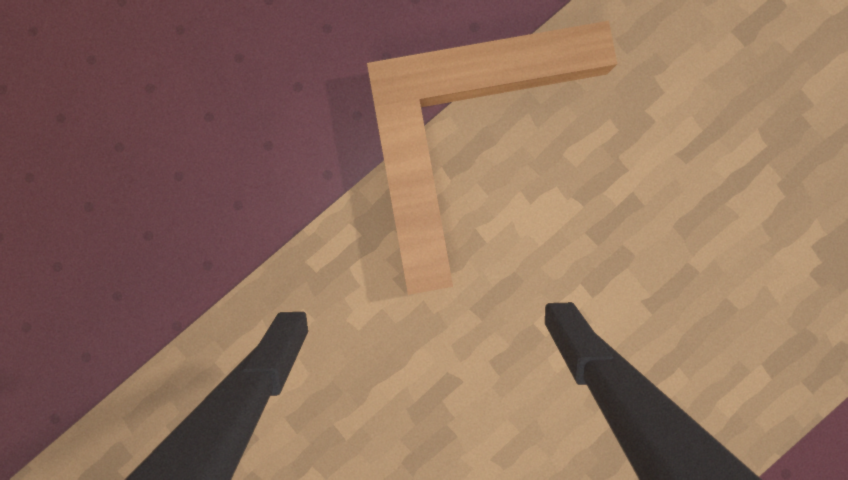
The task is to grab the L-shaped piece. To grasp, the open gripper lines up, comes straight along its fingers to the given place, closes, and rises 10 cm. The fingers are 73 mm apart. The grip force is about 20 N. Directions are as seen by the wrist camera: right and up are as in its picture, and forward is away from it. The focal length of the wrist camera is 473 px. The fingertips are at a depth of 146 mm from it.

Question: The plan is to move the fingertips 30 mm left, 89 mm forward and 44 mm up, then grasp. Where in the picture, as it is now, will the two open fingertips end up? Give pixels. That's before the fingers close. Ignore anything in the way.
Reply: (290, 202) and (437, 197)

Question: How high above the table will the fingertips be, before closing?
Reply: 2 mm

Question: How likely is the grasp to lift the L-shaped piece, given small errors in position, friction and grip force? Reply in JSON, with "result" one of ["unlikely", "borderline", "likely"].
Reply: {"result": "borderline"}
